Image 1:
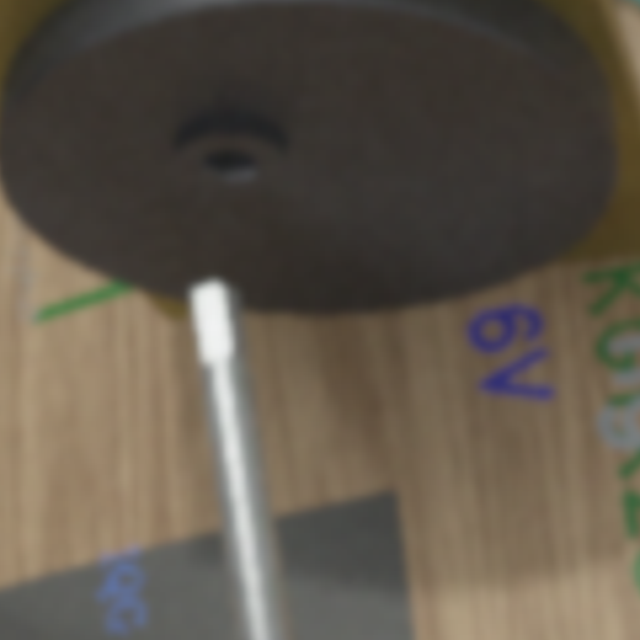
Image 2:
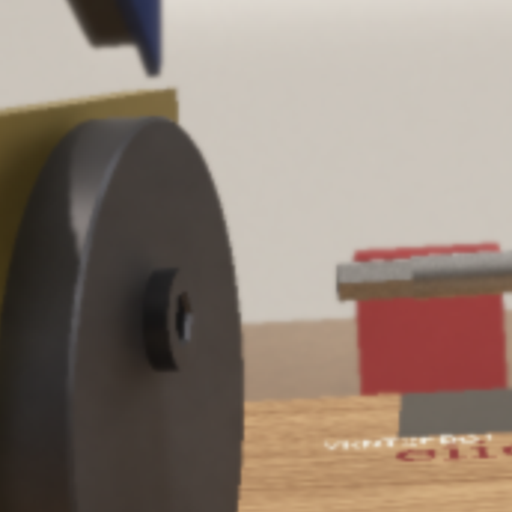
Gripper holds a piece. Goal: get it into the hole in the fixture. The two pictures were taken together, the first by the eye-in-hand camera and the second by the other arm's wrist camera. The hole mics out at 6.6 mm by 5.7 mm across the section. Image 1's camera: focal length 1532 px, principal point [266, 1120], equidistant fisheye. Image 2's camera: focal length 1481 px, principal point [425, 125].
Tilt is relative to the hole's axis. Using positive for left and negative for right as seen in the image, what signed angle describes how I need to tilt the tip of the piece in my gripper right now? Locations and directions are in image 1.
-9°
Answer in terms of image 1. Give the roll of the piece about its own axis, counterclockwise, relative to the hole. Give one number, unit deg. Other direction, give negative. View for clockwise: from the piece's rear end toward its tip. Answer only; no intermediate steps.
-6
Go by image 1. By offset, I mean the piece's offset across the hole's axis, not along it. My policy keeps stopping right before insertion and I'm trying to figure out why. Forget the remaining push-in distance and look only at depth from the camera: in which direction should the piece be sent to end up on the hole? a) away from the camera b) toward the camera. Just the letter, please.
a
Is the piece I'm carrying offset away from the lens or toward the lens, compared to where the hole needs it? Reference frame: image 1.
It's offset toward the lens.
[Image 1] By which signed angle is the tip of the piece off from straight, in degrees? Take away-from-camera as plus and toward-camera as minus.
+4°
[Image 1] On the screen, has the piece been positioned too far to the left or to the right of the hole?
It has been positioned too far to the left.
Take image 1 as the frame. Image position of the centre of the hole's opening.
[231, 165]
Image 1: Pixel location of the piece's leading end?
[213, 295]
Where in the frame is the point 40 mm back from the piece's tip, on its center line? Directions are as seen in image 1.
[261, 612]
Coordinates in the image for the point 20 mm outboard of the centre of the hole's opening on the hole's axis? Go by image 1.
[226, 304]
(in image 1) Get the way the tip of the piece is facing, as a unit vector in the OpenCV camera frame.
[-0.13, -0.99, 0.02]
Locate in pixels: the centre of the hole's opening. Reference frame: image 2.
[183, 319]
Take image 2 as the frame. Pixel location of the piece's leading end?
[336, 282]
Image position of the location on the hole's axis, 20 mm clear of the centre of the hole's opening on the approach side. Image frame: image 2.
[331, 314]
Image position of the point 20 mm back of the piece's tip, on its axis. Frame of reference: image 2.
[487, 273]
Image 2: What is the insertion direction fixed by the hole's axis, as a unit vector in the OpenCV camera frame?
[-0.99, 0.04, 0.12]
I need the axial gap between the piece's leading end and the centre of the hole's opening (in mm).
20.9 mm
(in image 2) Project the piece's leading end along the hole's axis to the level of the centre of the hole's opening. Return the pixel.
[182, 287]
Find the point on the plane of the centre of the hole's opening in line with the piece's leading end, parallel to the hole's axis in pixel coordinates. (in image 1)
[219, 147]
